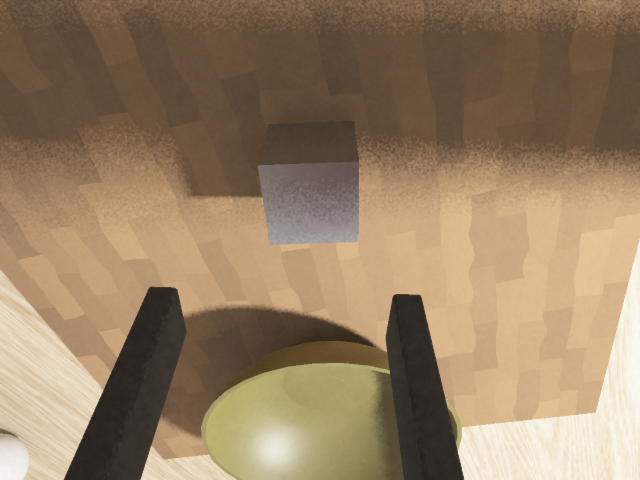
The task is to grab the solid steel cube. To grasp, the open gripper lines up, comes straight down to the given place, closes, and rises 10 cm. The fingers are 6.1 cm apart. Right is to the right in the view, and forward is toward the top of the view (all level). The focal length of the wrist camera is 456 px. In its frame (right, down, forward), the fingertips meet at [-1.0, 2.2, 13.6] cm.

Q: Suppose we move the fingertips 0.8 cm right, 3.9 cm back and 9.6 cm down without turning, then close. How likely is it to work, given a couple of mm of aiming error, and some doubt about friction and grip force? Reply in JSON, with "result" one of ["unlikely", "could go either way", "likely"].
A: {"result": "likely"}

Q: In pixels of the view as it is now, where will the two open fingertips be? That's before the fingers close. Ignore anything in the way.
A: [259, 226] and [377, 230]

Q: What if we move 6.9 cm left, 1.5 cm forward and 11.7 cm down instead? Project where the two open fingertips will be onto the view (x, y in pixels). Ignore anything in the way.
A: [95, 109] and [222, 113]

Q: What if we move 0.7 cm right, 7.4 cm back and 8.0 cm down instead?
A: [259, 298] and [373, 301]

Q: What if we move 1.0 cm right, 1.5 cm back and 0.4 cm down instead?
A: [224, 333] and [412, 339]
